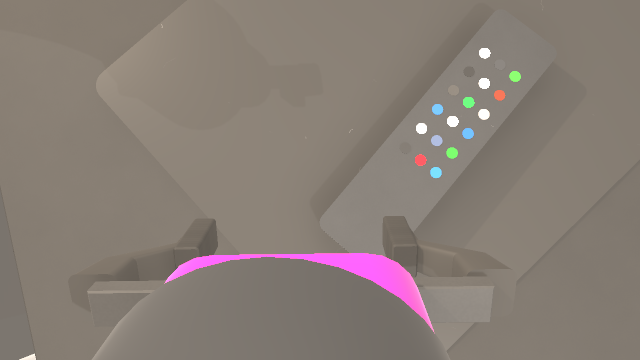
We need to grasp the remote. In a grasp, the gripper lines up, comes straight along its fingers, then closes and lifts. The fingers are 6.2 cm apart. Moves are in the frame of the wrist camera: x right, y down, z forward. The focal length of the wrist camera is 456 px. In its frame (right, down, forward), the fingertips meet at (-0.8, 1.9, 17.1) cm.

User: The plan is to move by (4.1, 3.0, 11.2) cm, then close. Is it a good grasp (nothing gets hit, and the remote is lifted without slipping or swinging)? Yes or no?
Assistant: No

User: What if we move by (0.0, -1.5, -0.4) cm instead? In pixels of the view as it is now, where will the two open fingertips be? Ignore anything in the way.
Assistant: (214, 193) and (384, 190)

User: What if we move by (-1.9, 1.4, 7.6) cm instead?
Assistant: (214, 242) and (328, 241)

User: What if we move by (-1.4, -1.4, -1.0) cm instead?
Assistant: (171, 197) and (346, 194)

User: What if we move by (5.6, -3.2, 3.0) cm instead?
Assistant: (359, 153) and (500, 151)
